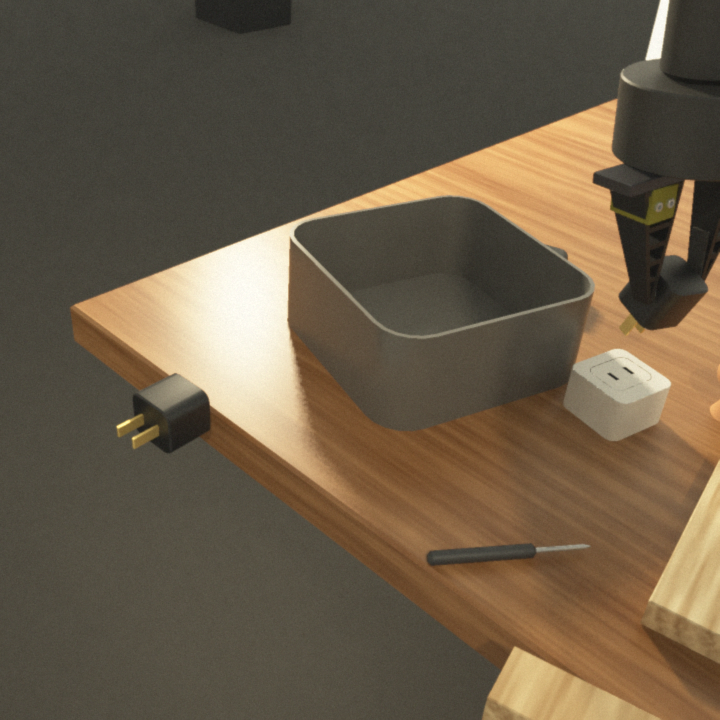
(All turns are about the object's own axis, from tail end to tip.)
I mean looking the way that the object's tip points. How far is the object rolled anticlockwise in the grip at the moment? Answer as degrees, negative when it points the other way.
-5

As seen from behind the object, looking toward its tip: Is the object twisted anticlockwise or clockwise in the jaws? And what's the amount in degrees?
Clockwise, 5 deg

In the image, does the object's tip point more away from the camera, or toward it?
Away

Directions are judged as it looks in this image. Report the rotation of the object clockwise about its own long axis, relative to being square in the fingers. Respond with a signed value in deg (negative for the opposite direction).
5

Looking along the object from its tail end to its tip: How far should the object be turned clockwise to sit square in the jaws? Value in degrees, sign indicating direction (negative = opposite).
-5
